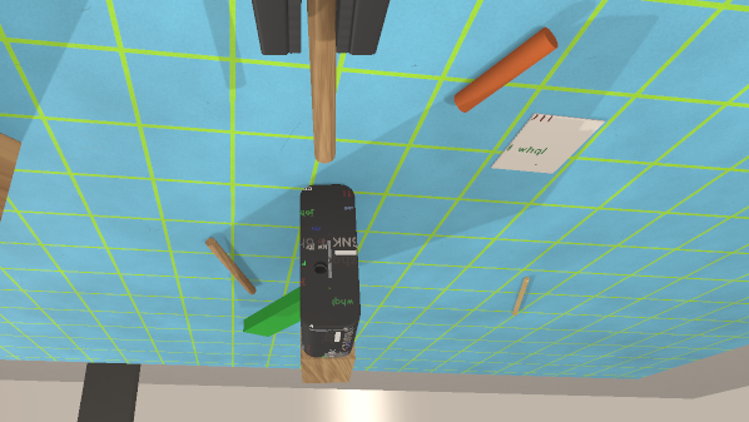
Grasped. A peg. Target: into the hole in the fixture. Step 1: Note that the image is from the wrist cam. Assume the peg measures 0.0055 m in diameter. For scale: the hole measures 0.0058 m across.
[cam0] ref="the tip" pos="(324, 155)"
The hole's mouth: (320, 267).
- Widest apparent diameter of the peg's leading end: 21 px
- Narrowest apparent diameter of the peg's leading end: 17 px
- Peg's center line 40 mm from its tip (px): (322, 29)
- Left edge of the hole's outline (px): (313, 267)
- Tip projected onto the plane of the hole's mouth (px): (321, 278)
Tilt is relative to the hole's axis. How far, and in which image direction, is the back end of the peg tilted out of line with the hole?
2° to the left
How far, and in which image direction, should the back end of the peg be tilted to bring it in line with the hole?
2° to the right
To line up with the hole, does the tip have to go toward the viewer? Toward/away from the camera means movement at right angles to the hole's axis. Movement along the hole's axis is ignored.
No
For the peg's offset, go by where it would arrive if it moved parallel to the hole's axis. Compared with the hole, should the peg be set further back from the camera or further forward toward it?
Further back
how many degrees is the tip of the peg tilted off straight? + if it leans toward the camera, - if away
-2°
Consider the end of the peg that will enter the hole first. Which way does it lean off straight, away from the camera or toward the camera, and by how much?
Away from the camera, 2°
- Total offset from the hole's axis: 4.7 mm
